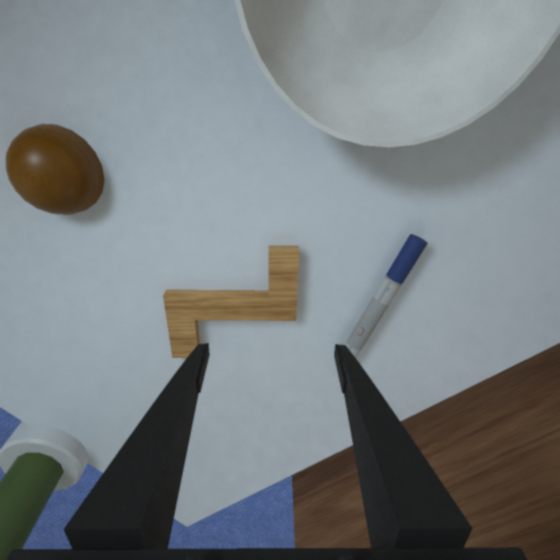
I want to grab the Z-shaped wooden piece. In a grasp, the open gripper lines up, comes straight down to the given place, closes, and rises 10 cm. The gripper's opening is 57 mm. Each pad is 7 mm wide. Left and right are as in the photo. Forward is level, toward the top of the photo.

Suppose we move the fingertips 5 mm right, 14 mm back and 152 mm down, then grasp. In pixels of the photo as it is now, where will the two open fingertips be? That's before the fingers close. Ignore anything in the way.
(245, 248) and (313, 248)

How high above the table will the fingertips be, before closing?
6 mm

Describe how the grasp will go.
It's held firmly, and lifts cleanly.

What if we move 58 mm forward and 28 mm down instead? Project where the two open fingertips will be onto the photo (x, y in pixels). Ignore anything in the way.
(207, 207) and (334, 209)

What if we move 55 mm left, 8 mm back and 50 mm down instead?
(129, 307) and (227, 308)

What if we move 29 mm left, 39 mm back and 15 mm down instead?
(166, 389) and (272, 390)

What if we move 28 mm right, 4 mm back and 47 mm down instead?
(272, 301) and (371, 302)
